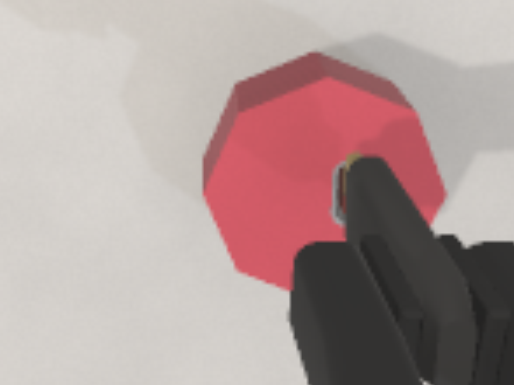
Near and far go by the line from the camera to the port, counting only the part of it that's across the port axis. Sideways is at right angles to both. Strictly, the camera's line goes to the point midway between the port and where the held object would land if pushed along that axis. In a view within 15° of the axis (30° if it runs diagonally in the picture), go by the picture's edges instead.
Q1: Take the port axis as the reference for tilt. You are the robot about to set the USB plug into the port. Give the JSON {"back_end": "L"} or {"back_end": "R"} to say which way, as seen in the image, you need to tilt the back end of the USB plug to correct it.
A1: {"back_end": "L"}

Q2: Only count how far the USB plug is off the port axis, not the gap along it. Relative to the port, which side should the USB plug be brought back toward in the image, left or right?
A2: Left

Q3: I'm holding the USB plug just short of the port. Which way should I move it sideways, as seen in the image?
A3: Left.

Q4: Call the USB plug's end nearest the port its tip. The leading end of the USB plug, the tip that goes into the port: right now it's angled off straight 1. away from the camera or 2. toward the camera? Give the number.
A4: 2

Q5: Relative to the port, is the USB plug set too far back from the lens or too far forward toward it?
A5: Too far forward toward the lens, 3 mm.

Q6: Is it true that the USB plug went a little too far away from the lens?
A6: No
